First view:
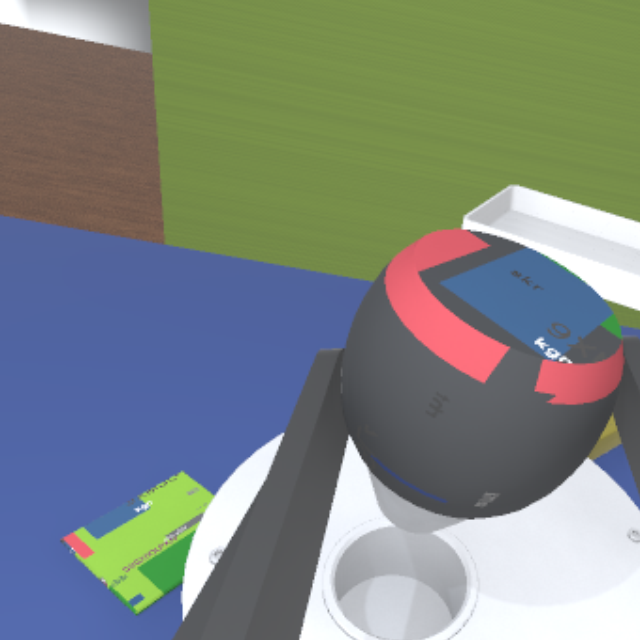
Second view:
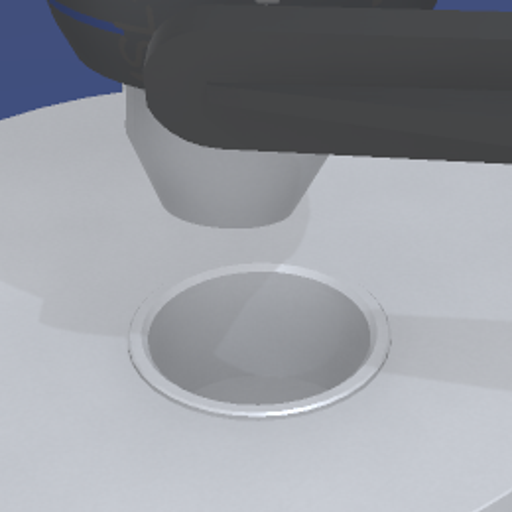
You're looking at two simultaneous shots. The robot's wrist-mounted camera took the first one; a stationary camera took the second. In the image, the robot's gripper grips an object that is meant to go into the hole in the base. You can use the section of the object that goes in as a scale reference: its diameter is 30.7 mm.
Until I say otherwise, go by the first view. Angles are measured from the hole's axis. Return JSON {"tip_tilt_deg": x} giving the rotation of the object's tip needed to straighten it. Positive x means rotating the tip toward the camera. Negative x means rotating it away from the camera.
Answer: {"tip_tilt_deg": 2}
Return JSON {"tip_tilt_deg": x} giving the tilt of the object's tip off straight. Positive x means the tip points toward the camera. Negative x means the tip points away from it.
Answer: {"tip_tilt_deg": -2}
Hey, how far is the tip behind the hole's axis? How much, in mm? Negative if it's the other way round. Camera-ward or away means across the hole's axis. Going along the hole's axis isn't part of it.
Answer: +4.2
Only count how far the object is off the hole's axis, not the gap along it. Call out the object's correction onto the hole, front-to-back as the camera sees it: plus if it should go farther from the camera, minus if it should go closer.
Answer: -4.2 mm
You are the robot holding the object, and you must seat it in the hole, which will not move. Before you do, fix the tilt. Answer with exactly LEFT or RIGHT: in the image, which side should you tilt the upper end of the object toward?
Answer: LEFT
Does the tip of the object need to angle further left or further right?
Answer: Further right
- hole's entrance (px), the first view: [402, 575]
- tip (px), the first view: [414, 500]
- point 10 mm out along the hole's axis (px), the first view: [407, 549]
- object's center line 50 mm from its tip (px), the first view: [490, 348]
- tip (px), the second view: [228, 203]
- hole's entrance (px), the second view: [258, 330]
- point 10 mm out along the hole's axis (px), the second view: [257, 277]
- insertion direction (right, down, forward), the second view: [0.03, 0.75, 0.66]
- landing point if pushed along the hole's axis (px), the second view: [232, 330]
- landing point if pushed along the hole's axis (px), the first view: [402, 562]
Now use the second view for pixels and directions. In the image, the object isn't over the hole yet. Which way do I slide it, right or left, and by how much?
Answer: Right, 4.2 mm
